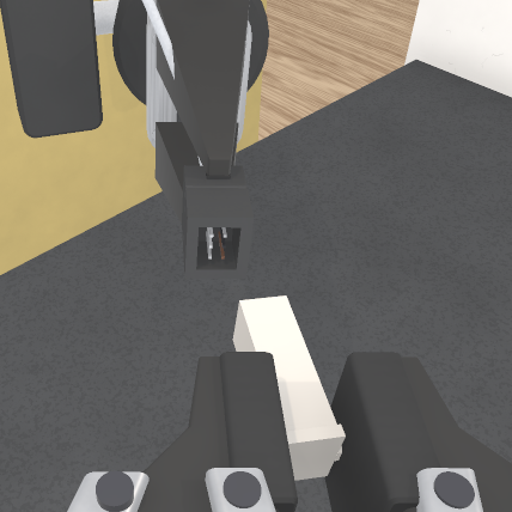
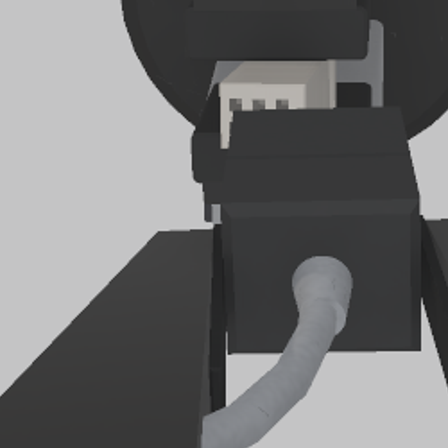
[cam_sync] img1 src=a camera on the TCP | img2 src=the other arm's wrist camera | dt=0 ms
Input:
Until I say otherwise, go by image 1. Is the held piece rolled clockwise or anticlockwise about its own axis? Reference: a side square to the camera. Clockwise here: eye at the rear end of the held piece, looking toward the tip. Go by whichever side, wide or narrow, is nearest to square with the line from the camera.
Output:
clockwise
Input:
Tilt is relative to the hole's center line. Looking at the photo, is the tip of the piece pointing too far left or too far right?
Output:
It's pointing too far left.
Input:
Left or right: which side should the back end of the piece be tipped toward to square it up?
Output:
Left
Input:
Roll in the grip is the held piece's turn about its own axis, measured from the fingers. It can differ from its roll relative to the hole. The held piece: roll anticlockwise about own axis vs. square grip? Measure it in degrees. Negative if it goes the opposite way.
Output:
-1
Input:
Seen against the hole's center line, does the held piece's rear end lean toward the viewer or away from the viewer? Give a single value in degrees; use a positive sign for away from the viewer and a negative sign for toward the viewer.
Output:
9
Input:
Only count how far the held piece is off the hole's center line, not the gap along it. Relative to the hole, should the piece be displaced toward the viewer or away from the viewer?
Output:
Away from the viewer
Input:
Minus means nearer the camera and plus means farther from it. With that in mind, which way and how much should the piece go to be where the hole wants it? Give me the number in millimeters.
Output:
+5.7 mm
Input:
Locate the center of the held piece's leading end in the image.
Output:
(258, 317)
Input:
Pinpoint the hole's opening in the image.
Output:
(218, 249)
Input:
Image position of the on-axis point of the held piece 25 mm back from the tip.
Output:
(300, 439)
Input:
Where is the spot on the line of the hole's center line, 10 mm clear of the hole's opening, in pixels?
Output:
(221, 277)
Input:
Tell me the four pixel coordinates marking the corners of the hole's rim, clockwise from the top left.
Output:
(198, 227), (241, 227), (236, 270), (196, 269)
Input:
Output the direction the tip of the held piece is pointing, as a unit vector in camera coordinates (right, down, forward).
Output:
[-0.16, -0.72, 0.67]
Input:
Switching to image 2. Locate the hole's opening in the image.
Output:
(318, 174)
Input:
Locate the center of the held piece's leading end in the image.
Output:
(262, 117)
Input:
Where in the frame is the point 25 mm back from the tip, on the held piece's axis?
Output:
(290, 83)
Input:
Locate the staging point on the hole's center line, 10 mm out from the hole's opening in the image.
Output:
(316, 139)
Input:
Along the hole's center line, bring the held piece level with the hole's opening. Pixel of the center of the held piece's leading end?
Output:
(254, 216)
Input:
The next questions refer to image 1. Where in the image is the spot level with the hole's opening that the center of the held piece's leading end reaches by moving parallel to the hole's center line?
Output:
(241, 224)
